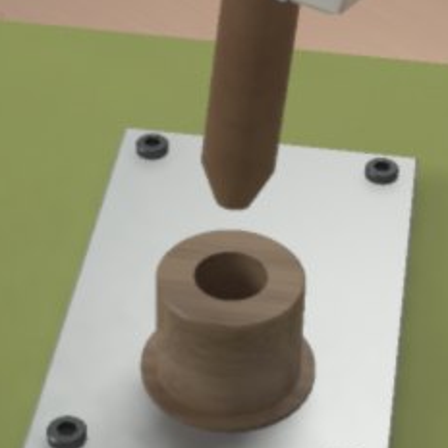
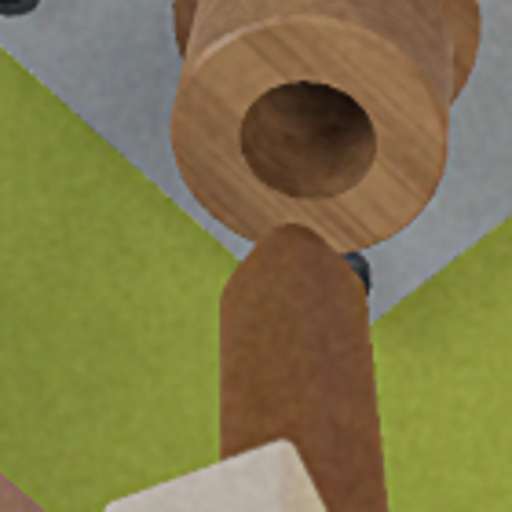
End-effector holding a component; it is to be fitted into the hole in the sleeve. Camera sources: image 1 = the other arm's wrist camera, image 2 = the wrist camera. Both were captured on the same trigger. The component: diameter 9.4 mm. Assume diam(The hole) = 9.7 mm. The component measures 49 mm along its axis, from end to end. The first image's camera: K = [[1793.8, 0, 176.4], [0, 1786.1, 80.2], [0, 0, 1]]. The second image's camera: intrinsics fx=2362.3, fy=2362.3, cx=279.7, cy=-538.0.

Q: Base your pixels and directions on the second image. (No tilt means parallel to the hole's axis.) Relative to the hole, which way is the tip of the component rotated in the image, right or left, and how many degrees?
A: Left, 7 degrees
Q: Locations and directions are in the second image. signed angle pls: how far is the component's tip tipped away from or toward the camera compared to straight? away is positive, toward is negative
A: +2°
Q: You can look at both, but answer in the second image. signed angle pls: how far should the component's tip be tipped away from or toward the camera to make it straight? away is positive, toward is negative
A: -2°
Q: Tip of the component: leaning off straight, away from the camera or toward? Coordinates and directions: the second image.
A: Away
